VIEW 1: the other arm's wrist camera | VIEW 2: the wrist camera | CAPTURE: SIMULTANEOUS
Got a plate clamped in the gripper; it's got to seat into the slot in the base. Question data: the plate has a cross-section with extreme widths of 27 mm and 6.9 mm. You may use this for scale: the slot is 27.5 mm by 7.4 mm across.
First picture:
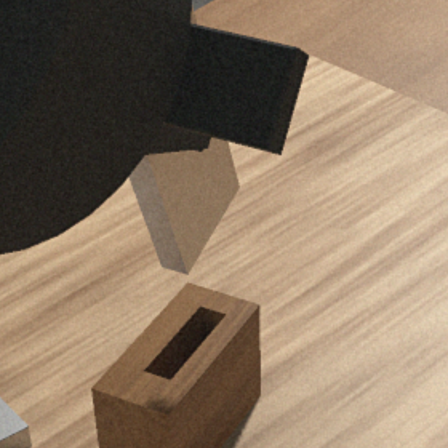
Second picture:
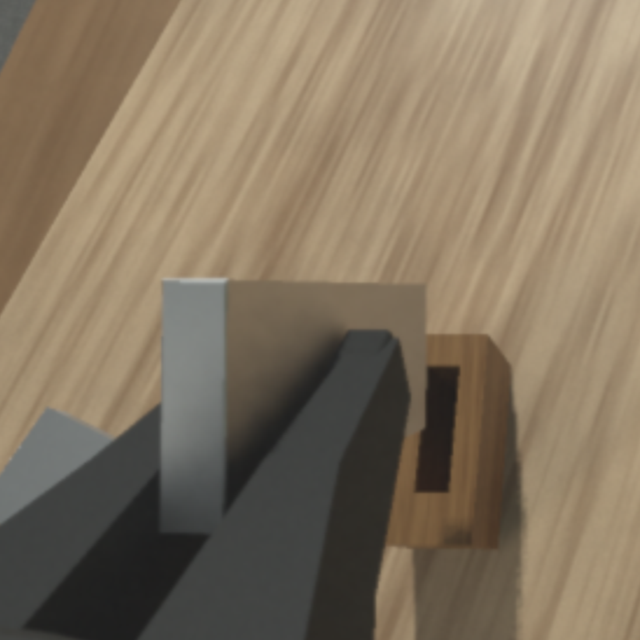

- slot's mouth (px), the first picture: [186, 342]
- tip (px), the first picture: [201, 227]
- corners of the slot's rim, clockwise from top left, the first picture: [200, 306], [226, 314], [170, 380], [143, 371]
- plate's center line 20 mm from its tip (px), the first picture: [183, 168]
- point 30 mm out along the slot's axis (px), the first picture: [179, 239]
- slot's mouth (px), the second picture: [437, 427]
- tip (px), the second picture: [408, 355]
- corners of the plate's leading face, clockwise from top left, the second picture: [390, 283], [427, 284], [425, 427], [389, 427]
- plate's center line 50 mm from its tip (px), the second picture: [290, 383]
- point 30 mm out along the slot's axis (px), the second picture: [396, 401]
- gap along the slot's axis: 27.8 mm
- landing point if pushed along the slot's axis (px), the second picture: [443, 386]
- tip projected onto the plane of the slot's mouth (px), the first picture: [206, 321]
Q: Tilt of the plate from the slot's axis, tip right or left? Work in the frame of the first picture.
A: right
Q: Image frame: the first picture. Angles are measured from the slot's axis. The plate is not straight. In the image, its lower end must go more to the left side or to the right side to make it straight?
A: left
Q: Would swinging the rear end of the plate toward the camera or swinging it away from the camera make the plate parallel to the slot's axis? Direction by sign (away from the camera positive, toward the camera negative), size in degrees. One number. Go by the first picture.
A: 15
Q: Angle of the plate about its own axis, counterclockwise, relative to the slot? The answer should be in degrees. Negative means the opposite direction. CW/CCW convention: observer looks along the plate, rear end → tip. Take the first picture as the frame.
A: 0
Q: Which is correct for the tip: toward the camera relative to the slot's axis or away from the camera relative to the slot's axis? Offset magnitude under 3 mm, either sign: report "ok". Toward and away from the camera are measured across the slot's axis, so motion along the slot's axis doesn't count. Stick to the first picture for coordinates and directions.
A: away
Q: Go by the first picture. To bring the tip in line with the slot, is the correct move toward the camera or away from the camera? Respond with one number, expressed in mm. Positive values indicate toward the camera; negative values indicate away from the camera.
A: 7.5
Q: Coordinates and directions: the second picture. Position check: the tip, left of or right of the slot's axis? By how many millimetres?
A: right, 0.6 mm
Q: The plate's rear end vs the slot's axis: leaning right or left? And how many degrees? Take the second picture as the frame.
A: left, 1 deg
